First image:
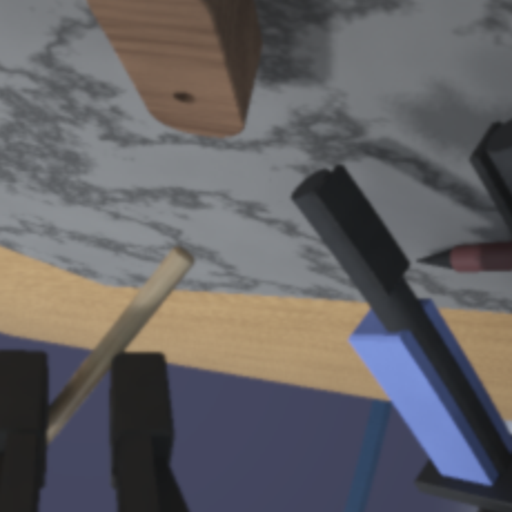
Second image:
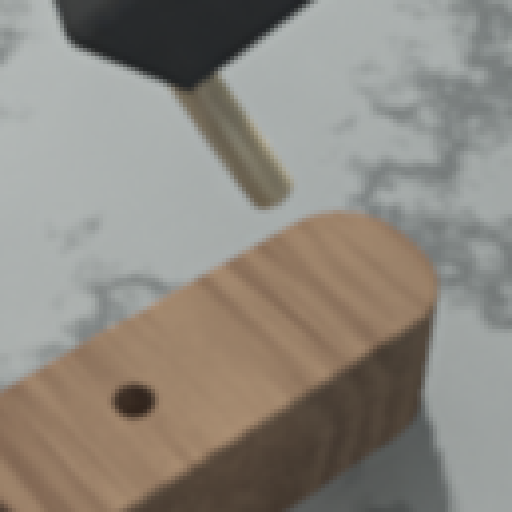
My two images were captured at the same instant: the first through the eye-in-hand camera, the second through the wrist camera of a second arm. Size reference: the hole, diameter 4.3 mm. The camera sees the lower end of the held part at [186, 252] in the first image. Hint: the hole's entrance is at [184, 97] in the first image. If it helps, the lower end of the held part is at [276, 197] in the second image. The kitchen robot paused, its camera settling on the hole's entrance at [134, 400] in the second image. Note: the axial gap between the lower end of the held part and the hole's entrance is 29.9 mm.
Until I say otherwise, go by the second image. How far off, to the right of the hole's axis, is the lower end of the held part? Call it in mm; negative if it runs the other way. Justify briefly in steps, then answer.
Tip at [276, 197], hole at [134, 400]
Gap along the axis ≈ 29.9 mm
Pushed straight in, it lands at [264, 415]
Its miss has a component of 130.1 px right
Scale that way ≈ 10.34 px/mm
Offset = 130.1 / 10.34 = 12.6 mm
Answer: 12.6
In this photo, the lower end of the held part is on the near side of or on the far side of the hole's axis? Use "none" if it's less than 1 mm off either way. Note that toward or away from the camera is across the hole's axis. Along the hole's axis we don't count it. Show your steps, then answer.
The second image: tip at [276, 197], hole at [134, 400]
The first image: tip at [186, 252], hole at [184, 97]
Let g be the gap along the axis, d the offset away from the second image's camera, and s the offset to the right in the second image
s ≈ 12.6 mm
In the second image it looks 16.5 mm out along the axis: 0.62 g + 0.78 d - 0.05 s = 16.5
In the first image it looks 22.5 mm out along the axis: 0.91 g - 0.15 d - 0.39 s = 22.5
Solving: g = 29.8 mm, d = -1.8 mm
Answer: near side
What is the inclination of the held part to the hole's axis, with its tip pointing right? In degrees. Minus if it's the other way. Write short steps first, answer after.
Tip at [276, 197]
10 mm back along its center line: [213, 108]
If it were straight, that would be at [280, 109]
The difference has a component of 66.5 px left
At about 12.36 px/mm, that's 66.5 / 12.36 = 5.4 mm
Its back end leans asin(5.4 / 10) = 33° that way, so its tip points right
Answer: 33
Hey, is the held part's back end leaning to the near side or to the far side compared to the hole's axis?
far side
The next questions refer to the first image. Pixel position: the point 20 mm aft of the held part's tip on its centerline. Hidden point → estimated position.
[110, 347]
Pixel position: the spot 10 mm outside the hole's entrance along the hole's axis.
[171, 148]
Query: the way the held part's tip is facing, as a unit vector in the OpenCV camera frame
[0.56, -0.73, -0.39]
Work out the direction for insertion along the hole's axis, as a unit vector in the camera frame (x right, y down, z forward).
[0.26, -0.96, 0.07]
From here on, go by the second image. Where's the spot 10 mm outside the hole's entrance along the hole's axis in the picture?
[132, 333]
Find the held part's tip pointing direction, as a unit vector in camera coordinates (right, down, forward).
[0.50, 0.72, 0.47]
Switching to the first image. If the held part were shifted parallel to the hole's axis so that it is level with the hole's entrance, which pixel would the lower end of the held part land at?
[228, 80]
